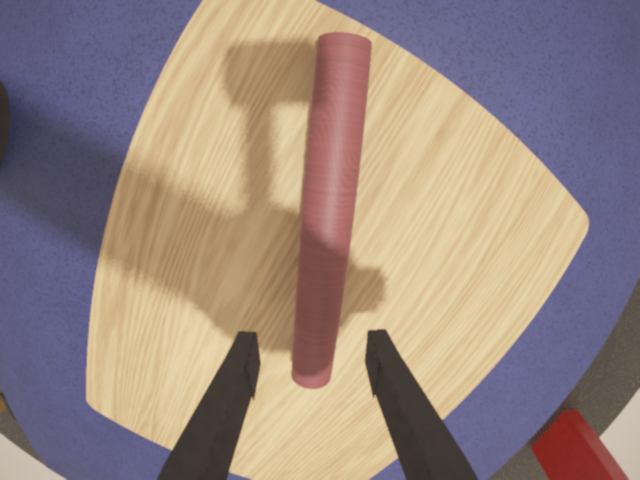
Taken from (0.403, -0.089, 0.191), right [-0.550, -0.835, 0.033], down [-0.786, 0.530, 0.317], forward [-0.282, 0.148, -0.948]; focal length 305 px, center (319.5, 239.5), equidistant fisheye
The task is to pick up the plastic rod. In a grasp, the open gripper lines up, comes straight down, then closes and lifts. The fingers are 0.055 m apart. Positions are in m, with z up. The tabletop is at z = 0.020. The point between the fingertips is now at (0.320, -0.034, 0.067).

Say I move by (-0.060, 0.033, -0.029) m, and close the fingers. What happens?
The fingers miss it, and close on air.
